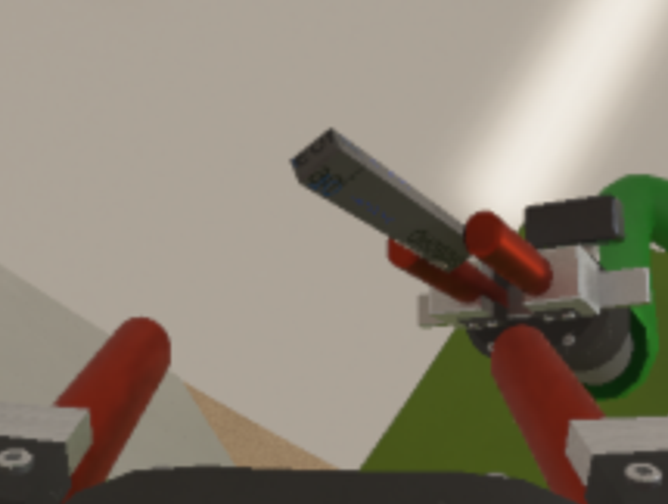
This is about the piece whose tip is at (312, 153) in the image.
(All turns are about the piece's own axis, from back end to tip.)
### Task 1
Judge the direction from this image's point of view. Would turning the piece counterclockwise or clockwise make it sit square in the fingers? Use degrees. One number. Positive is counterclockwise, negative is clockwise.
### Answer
-28
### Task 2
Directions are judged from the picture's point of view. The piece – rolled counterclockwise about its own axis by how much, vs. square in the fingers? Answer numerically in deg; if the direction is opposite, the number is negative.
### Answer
28
